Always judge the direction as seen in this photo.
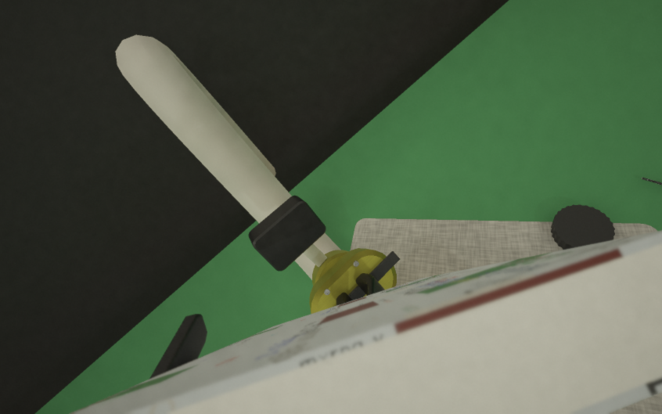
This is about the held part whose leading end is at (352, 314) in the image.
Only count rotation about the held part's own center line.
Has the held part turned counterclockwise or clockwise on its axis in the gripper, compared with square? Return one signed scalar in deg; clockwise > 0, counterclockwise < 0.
-17
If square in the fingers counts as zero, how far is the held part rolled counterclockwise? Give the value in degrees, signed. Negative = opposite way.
17
